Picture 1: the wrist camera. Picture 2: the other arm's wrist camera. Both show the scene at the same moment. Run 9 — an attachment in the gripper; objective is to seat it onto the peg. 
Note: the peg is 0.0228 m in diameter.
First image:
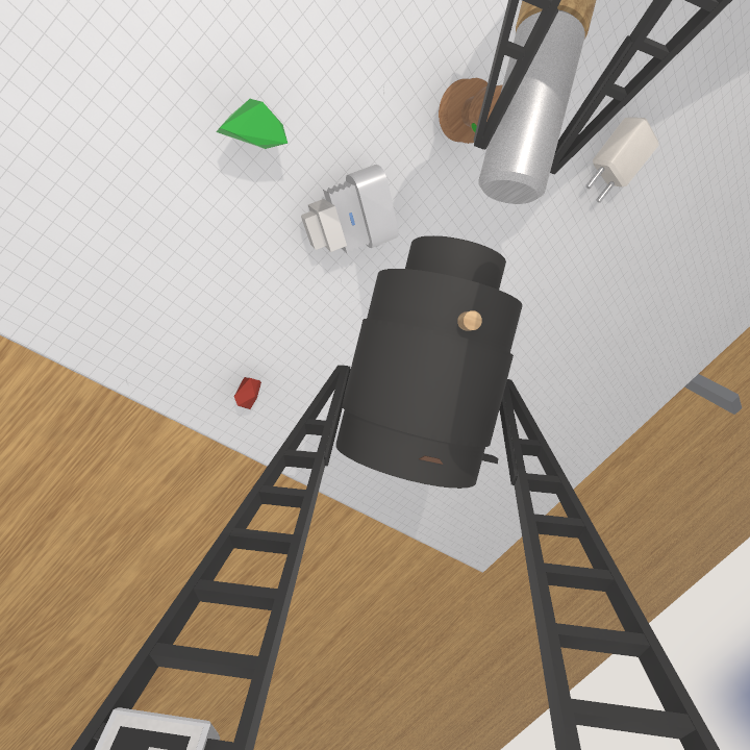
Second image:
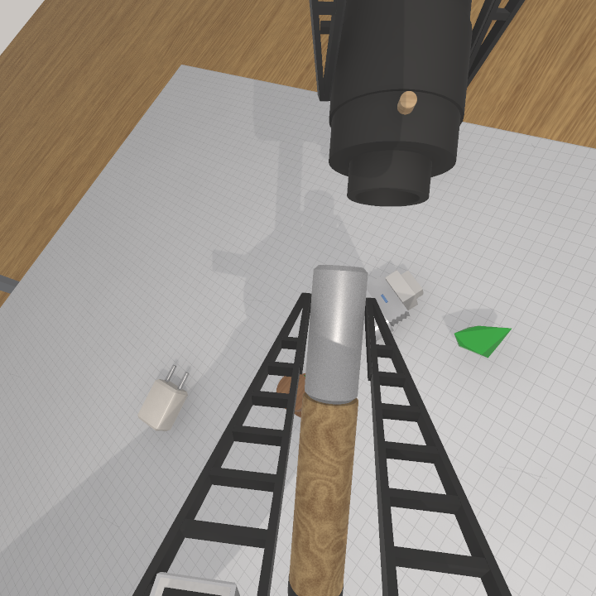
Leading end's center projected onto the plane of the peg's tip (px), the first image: [479, 169]

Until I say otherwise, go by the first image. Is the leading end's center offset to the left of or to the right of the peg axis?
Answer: Left

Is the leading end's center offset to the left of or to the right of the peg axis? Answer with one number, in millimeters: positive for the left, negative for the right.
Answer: +11.6
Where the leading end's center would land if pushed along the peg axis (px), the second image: [380, 268]
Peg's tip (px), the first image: [509, 192]
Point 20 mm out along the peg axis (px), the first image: [495, 249]
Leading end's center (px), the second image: [386, 198]

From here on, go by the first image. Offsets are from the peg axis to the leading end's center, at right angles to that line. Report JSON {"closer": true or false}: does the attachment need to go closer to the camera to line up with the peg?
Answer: {"closer": false}

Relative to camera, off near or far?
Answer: Near
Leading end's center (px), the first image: [458, 252]
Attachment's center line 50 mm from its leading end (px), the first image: [420, 402]
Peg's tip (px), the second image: [340, 266]
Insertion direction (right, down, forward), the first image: [0.24, -0.97, -0.04]
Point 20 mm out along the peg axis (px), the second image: [344, 218]
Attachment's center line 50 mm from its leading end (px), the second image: [398, 65]

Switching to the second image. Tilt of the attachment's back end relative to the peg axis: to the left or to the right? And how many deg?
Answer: 0 degrees
